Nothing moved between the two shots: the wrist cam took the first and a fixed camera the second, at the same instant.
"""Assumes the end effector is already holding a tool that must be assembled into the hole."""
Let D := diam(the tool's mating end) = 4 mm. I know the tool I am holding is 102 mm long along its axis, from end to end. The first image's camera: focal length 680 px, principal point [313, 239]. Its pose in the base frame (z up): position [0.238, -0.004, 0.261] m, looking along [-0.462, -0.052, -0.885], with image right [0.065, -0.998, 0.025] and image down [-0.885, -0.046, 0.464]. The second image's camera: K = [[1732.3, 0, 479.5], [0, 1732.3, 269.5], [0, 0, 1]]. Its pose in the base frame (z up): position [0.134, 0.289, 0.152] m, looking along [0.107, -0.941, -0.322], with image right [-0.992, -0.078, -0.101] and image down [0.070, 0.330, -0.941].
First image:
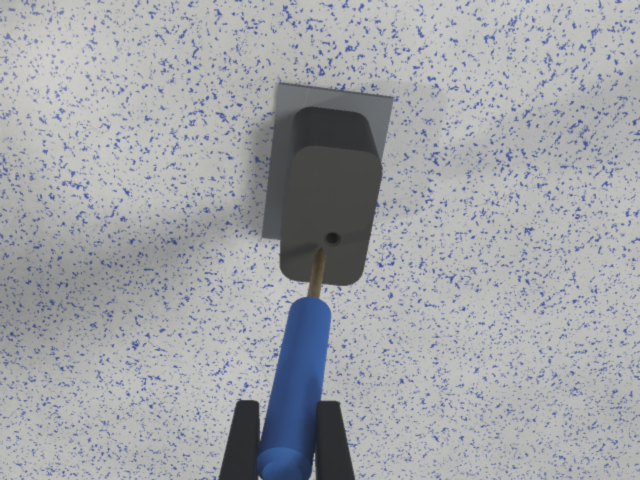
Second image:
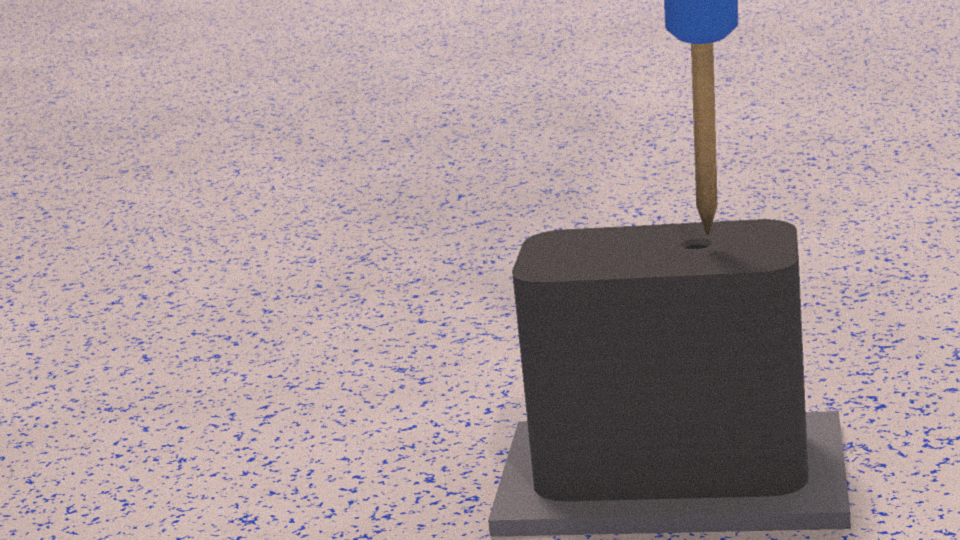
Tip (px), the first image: [321, 248]
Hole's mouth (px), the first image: [332, 239]
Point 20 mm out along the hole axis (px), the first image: [335, 267]
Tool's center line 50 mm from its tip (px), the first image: [306, 333]
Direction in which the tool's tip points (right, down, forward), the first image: [0.10, -0.48, 0.87]
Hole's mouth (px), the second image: [696, 243]
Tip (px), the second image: [707, 234]
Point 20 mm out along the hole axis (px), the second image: [689, 141]
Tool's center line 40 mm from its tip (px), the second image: [701, 28]
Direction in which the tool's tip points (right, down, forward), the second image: [0.08, 0.90, 0.43]
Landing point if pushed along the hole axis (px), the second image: [708, 249]
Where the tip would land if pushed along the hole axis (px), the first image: [321, 244]
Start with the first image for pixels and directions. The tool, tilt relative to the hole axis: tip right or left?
Right
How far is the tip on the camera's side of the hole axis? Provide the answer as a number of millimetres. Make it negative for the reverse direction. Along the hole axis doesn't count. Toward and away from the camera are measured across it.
-2
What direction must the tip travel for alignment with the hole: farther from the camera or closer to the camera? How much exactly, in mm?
Closer, 2 mm
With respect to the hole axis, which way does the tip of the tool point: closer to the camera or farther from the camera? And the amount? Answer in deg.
Closer, 0.5°
